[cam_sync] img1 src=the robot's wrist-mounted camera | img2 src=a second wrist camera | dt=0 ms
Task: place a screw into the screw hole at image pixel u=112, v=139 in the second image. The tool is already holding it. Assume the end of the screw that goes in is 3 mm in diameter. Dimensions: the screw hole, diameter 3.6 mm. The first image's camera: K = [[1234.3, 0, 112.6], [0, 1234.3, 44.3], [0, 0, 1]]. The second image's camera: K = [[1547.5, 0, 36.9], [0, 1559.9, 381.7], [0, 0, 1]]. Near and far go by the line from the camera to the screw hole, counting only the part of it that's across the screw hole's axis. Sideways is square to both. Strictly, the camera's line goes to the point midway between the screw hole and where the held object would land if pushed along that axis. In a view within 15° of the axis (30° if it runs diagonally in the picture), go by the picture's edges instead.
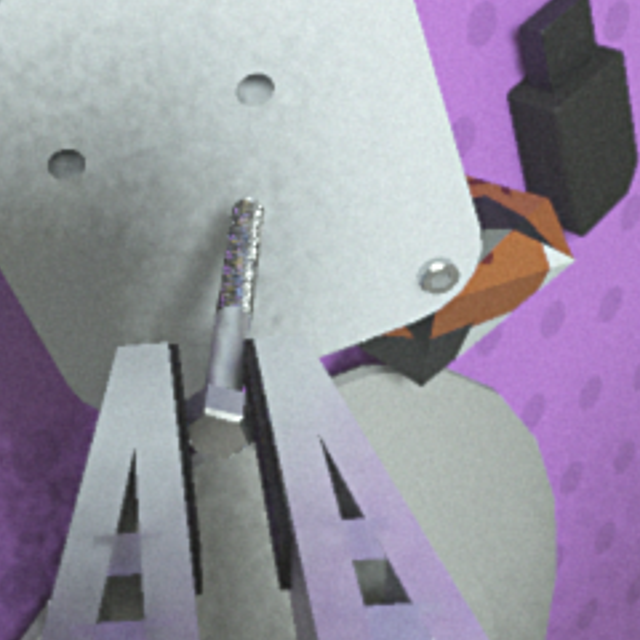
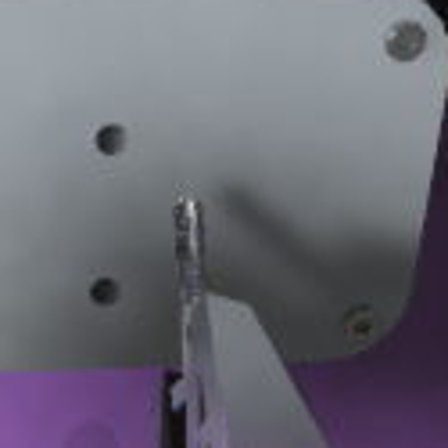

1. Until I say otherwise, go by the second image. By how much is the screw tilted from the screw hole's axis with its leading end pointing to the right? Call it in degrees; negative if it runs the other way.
10

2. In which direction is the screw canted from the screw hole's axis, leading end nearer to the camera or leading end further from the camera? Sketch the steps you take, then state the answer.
Leading end at [187, 208]
10 mm back along its center line: [192, 281]
If it were straight, that would be at [204, 257]
The difference has a component of 21.9 px further from the camera
At about 8.53 px/mm, that's 21.9 / 8.53 = 2.6 mm
Its back end leans asin(2.6 / 10) = 15° that way, so its leading end points nearer to the camera
Final answer: Nearer

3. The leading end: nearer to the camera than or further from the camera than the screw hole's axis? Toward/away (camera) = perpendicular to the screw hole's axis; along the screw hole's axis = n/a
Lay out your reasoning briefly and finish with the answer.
The second image: leading end at [187, 208], screw hole at [112, 139]
The first image: leading end at [248, 210], screw hole at [255, 89]
Let g be the gap along the axis, d the offset away from the second image's camera, and s the offset to the right in the second image
s ≈ 5.5 mm
In the second image it looks 8.8 mm out along the axis: 0.46 g + 0.89 d - 0.03 s = 8.8
In the first image it looks -4.8 mm across the axis (right is positive): -0.96 d + 0.28 s = -4.8
Solving: g = 6.7 mm, d = 6.6 mm
Final answer: Further

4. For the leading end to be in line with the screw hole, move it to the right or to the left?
Left
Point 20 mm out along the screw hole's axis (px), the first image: [314, 226]
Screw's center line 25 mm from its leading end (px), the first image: [218, 425]
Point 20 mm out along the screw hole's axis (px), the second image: [137, 235]
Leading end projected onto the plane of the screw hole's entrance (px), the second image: [177, 177]
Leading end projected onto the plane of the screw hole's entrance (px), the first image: [232, 167]
